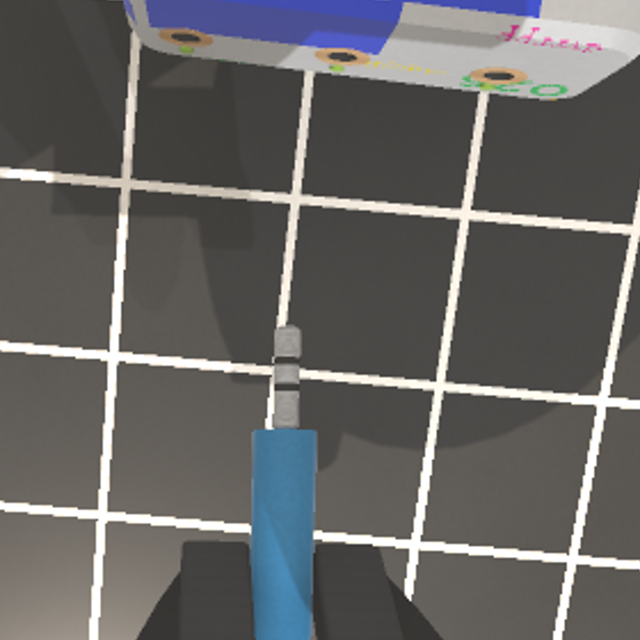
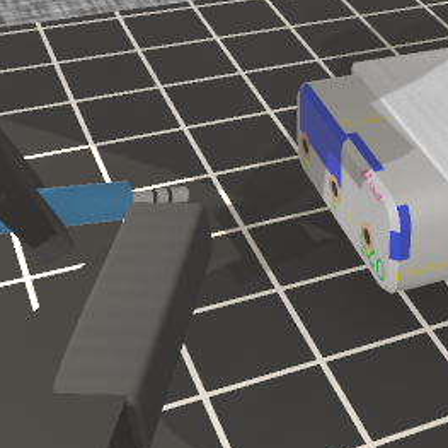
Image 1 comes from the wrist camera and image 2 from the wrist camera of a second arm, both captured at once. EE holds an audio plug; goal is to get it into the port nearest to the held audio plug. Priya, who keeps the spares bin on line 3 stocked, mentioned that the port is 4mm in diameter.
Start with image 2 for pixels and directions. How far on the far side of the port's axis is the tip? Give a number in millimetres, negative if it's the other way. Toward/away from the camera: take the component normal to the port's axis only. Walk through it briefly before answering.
Image 2: tip at [187, 193], port at [334, 188]
Image 1: tip at [287, 327], port at [342, 56]
Let g be the gap along the axis, d the offset away from image 2's camera, and s the offset downward in image 2
s ≈ -5.9 mm
In image 2 it looks 33.5 mm out along the axis: 0.95 g + 0.3 d = 33.5
In image 1 it looks -2.0 mm across the axis (right is positive): -0.87 d + 0.5 s = -2.0
Solving: g = 35.6 mm, d = -1.1 mm
Final answer: -1.1
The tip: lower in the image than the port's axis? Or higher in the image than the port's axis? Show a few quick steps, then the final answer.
Tip at [187, 193], port at [334, 188]
Gap along the axis ≈ 35.5 mm
Pushed straight in, it lands at [331, 165]
Its miss has a component of 23.9 px up in the image
Scale that way ≈ 4.08 px/mm
Offset = 23.9 / 4.08 = 5.9 mm
Final answer: Higher
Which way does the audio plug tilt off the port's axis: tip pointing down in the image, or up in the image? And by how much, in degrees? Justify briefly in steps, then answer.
Tip at [187, 193]
20 mm back along its center line: [100, 202]
If it were straight, that would be at [99, 211]
The difference has a component of 7.6 px up in the image
At about 4.51 px/mm, that's 7.6 / 4.51 = 1.7 mm
Its back end leans asin(1.7 / 20) = 5° that way, so its tip points down in the image
Final answer: 5 deg down
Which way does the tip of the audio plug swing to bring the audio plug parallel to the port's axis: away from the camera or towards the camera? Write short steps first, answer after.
If it were straight, the audio plug would be seen about 80° from end-on
It's seen about 70° from end-on
Its back end leans 80 - 70 = 10° towards the camera, so its tip points away from the camera
Final answer: Towards
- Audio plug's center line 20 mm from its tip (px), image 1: [283, 475]
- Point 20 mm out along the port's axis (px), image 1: [319, 214]
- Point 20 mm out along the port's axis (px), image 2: [256, 205]
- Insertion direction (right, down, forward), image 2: [0.90, -0.19, 0.39]
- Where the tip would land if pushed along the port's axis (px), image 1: [328, 41]
